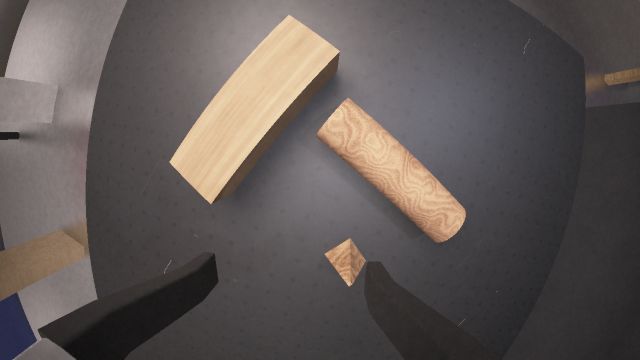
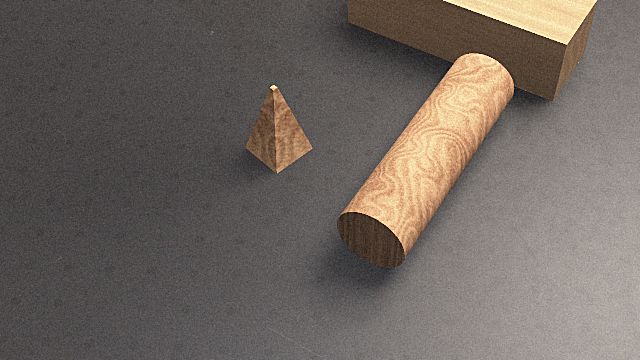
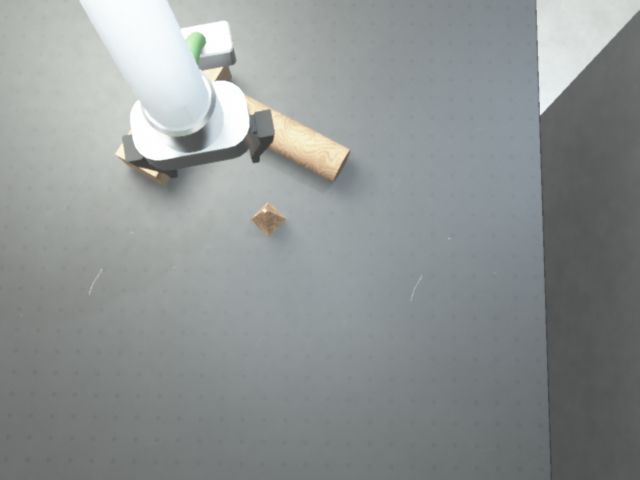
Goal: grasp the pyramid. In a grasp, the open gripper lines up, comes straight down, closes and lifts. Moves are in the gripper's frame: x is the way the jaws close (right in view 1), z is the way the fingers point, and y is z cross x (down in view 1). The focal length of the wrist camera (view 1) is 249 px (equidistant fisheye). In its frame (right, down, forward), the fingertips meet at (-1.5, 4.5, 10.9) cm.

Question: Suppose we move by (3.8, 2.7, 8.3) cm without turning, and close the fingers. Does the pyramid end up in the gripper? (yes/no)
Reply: no

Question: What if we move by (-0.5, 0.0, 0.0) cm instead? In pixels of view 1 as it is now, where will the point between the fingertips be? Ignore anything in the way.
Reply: (276, 275)

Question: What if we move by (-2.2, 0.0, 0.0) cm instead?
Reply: (243, 271)
